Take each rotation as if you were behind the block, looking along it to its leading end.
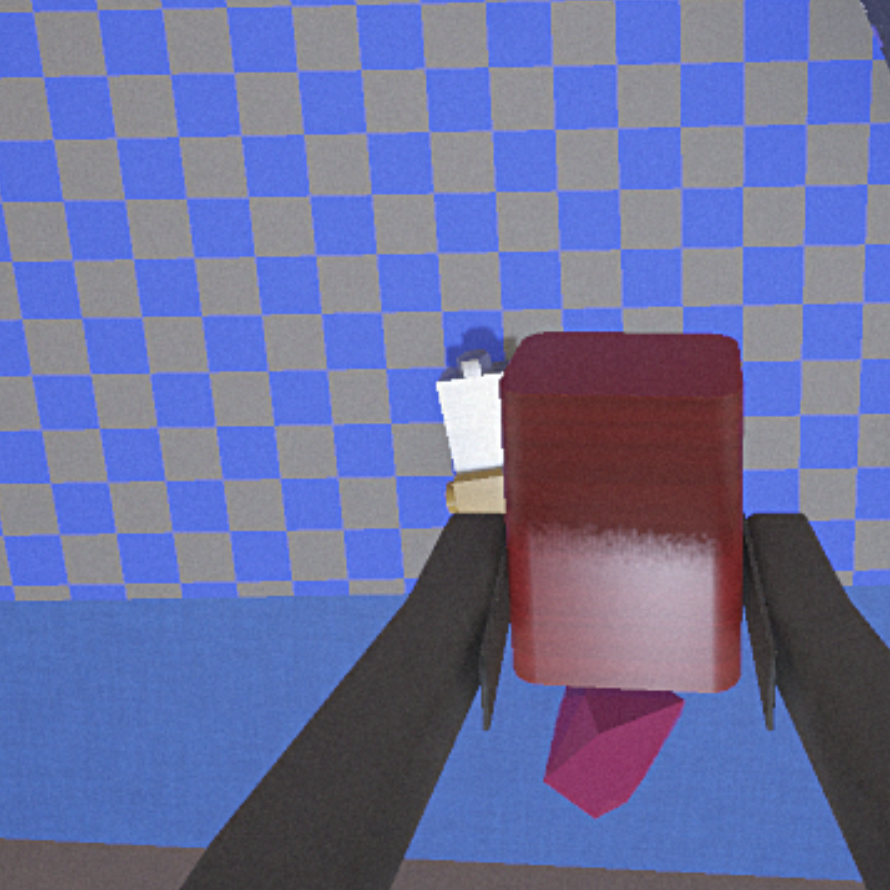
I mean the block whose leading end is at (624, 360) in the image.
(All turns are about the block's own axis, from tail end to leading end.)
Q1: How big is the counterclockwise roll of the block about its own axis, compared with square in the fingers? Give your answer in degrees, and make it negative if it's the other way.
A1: 5

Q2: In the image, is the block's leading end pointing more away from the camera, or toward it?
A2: Toward
